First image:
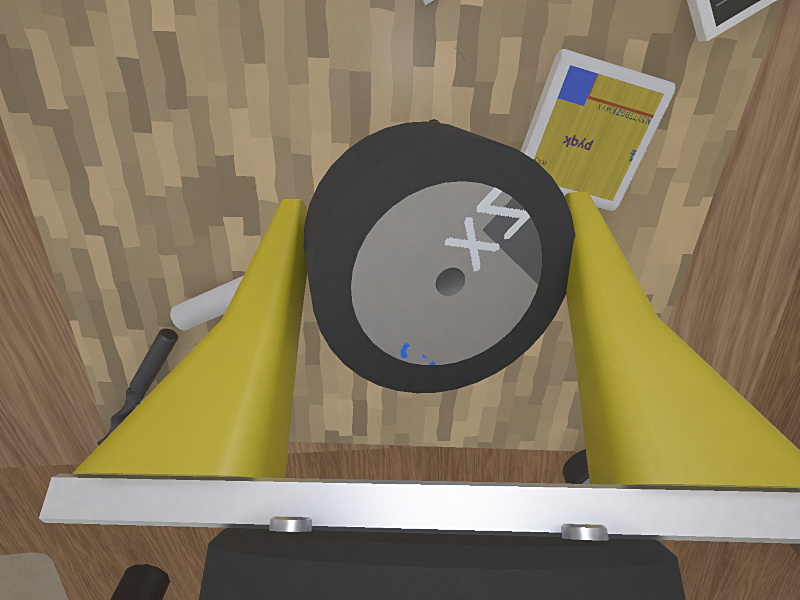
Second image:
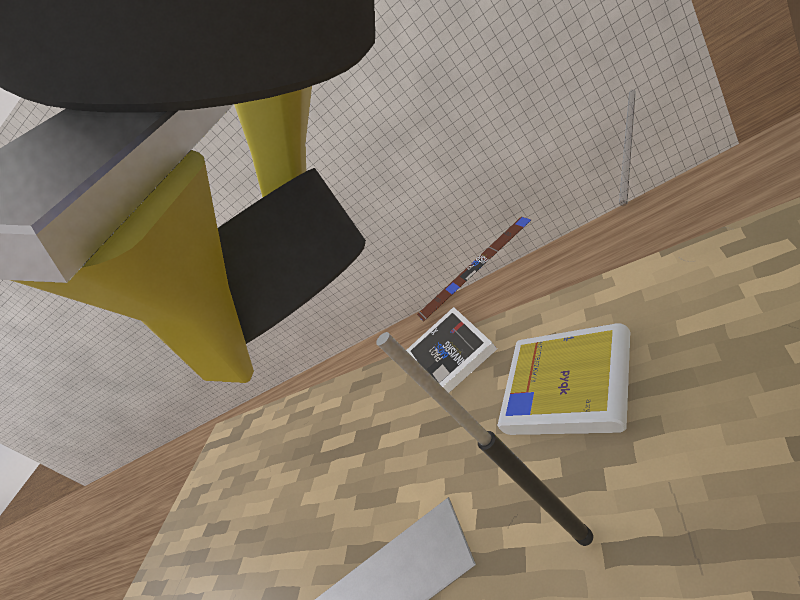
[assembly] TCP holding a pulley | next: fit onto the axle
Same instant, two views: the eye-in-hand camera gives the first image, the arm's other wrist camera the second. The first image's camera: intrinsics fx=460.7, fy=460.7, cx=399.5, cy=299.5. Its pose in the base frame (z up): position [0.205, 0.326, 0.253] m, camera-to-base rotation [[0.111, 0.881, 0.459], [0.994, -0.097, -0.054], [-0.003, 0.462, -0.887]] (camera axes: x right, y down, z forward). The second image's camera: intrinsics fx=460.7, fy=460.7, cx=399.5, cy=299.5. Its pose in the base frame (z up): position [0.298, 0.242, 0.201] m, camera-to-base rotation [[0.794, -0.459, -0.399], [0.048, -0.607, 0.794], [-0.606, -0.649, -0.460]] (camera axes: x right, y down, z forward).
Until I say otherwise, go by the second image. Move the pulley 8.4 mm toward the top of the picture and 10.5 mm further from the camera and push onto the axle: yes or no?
No. Swing the pulley's tail end 8.9° toward the bottom of the picture and 10.7° nearer to the camera, pivoting on its leading end. Then make that move, and guide it straight on.
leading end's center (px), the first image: (416, 239)
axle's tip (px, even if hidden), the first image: (466, 195)
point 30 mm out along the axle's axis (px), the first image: (485, 235)
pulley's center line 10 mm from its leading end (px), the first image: (432, 258)
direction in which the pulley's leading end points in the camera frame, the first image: [-0.24, -0.45, 0.86]
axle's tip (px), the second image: (382, 338)
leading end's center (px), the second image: (290, 297)
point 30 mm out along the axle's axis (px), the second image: (309, 266)
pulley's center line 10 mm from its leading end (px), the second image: (262, 261)
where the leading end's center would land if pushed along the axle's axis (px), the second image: (375, 374)
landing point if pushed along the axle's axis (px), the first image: (413, 197)
